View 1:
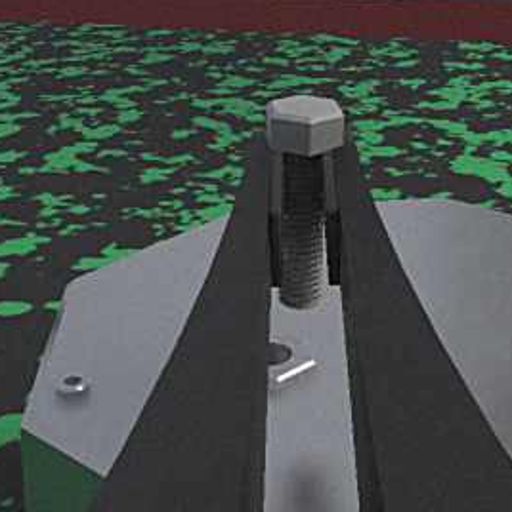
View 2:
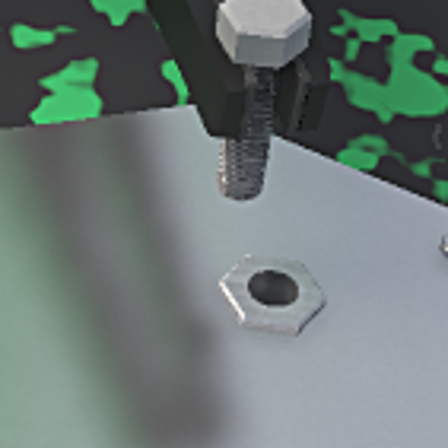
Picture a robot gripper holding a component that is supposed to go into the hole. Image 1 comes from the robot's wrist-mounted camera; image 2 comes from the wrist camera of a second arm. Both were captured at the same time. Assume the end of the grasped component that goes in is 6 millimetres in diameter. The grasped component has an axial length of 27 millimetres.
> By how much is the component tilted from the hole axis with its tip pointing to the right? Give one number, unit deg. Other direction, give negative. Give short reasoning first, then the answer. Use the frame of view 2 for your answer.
Tip at [239, 186]
20 mm back along its center line: [258, 57]
If it were straight, that would be at [268, 61]
The difference has a component of 10.7 px to the left
At about 8.56 px/mm, that's 10.7 / 8.56 = 1.2 mm
Its tail end leans asin(1.2 / 20) = 3° that way, so its tip points to the right
Answer: 3
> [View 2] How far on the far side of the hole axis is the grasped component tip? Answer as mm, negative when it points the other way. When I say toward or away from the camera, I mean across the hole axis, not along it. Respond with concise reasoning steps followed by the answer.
View 2: tip at [239, 186], hole at [273, 288]
View 1: tip at [299, 299], hole at [269, 354]
Let g be the gap along the axis, d the offset away from view 2's camera, and s the offset to the right in view 2
s ≈ -7.2 mm
In view 2 it looks 11.2 mm out along the axis: 0.72 g + 0.69 d + 0.01 s = 11.2
In view 1 it looks 6.7 mm out along the axis: 0.88 g - 0.42 d + 0.22 s = 6.7
Solving: g = 11.5 mm, d = 4.3 mm
Answer: 4.3
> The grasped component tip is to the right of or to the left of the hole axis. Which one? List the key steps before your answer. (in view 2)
Tip at [239, 186], hole at [273, 288]
Gap along the axis ≈ 11.5 mm
Pushed straight in, it lands at [223, 253]
Its miss has a component of 57.0 px to the left
Scale that way ≈ 7.95 px/mm
Offset = 57.0 / 7.95 = 7.2 mm
Answer: Left
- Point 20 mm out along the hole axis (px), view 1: [265, 220]
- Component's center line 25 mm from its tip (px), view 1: [304, 122]
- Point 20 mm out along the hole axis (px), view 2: [304, 170]
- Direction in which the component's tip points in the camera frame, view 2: [0.01, 0.66, 0.75]
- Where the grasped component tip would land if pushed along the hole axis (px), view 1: [301, 379]
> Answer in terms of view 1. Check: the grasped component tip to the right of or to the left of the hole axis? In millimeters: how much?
Right, 4.4 mm
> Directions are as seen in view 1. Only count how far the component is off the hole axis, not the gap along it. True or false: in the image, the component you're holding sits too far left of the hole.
False
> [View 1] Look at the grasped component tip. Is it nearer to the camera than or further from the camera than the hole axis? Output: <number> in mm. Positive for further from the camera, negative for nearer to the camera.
-7.1
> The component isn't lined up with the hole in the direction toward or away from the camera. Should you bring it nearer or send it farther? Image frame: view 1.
Farther
